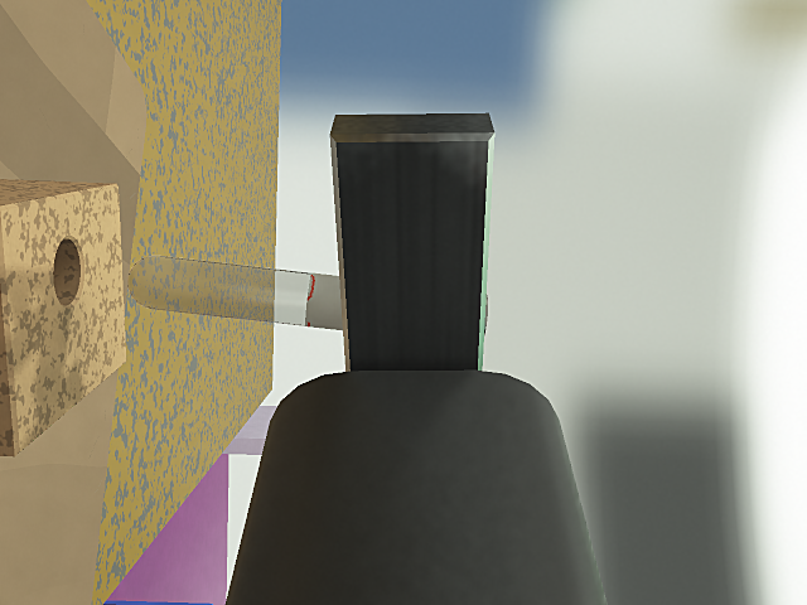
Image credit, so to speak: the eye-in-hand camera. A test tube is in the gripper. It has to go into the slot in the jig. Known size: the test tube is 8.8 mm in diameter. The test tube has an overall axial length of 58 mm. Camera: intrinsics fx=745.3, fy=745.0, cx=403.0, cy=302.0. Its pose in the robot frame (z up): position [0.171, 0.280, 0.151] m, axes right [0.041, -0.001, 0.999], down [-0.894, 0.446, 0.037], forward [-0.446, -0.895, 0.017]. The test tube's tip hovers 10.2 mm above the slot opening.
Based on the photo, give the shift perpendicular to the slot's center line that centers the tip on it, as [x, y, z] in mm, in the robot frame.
[0.1, -1.6, 0.0]

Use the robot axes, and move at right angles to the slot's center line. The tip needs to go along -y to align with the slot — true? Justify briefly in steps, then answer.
Move toward the bottom of the picture ≈ -0.8 mm, along [-0.90, 0.43, 0.00]
Move to the far side ≈ 1.4 mm, along [-0.43, -0.90, 0.00]
y: -0.8 × 0.43 + 1.4 × -0.9 = -1.6 mm
Answer: yes

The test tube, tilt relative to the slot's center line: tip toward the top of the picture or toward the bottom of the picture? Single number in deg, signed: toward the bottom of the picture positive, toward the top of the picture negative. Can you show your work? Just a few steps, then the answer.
Tip at (129, 279)
30 mm back along its center line: (314, 300)
If it were straight, that would be at (314, 286)
The difference has a component of 14.2 px toward the bottom of the picture
At about 6.1 px/mm, that's 14.2 / 6.1 = 2.3 mm
Its rear end leans asin(2.3 / 30) = 4° that way, so its tip points toward the top of the picture
Answer: -4

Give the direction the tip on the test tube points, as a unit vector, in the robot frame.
[0.09, 0.01, -1.00]

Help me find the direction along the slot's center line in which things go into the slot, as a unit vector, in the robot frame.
[0.00, 0.00, -1.00]

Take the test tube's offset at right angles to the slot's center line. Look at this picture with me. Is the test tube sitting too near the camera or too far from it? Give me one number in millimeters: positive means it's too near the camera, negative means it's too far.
+1.4 mm

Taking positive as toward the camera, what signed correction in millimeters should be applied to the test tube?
-1.4 mm

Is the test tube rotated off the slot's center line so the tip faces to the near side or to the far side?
near side

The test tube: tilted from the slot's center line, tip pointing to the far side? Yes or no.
no

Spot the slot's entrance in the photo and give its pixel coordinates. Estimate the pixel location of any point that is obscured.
(69, 272)

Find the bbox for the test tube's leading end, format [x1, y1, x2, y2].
[125, 266, 133, 291]

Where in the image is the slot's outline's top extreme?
(70, 238)

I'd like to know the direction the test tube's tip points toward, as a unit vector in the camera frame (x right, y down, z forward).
[-0.99, -0.11, -0.07]

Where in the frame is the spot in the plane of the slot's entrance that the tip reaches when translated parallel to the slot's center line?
(65, 276)

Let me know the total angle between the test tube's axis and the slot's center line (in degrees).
5
